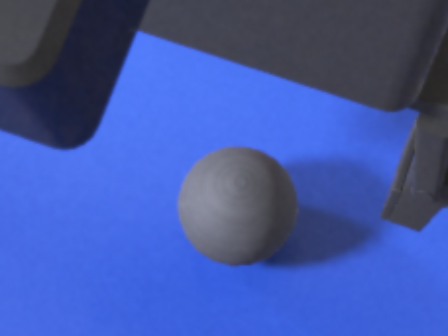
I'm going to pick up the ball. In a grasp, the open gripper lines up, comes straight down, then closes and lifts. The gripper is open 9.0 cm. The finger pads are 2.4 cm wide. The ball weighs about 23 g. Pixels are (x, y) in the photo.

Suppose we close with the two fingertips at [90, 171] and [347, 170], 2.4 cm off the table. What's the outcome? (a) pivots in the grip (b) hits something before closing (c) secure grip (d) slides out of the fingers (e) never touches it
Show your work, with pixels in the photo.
Way in: clear.
The fingers overlap it by 1.7 cm from their tips.
Width at the pads: 4.0 cm
Once gripped, the pads press on it about 10° from head-on.
Weight: about 23 g
Center of mass: [237, 206], 1.0 cm horizontally from the middle of where it's gripped
The pads can hold that.
Answer: c
